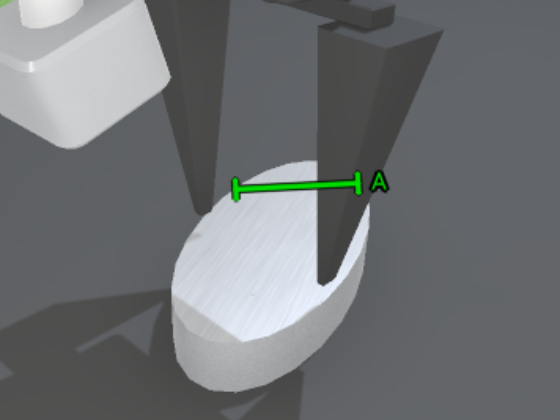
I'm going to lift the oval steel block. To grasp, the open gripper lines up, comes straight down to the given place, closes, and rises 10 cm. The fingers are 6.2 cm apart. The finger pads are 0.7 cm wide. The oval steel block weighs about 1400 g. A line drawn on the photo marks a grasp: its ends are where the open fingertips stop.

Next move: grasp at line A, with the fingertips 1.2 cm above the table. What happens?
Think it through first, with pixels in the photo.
Open fingertips: (235, 189) and (358, 183)
Way in: clear.
The fingers overlap it by 1.0 cm from their tips.
They meet a corner or a slope.
That's too steep for friction to hold.
Answer: It slips out of the fingers as they lift.
